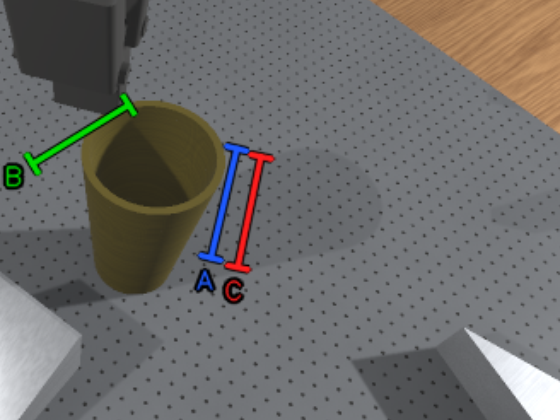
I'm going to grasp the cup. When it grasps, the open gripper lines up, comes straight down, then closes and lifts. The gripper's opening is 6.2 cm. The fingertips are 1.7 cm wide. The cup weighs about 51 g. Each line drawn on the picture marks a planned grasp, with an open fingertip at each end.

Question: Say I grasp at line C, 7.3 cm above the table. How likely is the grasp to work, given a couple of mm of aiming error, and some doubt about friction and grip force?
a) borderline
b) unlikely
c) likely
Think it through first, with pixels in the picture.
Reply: Open fingertips: [237, 267] and [260, 156]
Way in: clear.
Between the pads: nothing. They close 0.8 cm to the side of it.
Answer: b
